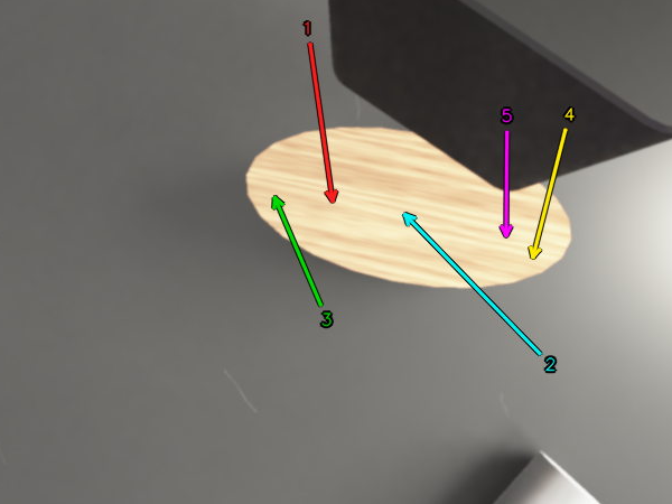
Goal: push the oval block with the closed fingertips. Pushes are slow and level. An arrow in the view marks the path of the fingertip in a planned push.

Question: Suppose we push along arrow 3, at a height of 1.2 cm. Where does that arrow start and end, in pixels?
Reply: From (320, 304) to (274, 197)

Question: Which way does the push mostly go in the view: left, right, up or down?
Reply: up

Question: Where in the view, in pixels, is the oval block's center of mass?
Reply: (401, 212)

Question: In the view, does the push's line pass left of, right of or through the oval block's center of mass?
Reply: Left of it

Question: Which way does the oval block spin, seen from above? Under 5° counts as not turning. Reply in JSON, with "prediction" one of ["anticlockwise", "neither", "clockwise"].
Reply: {"prediction": "clockwise"}
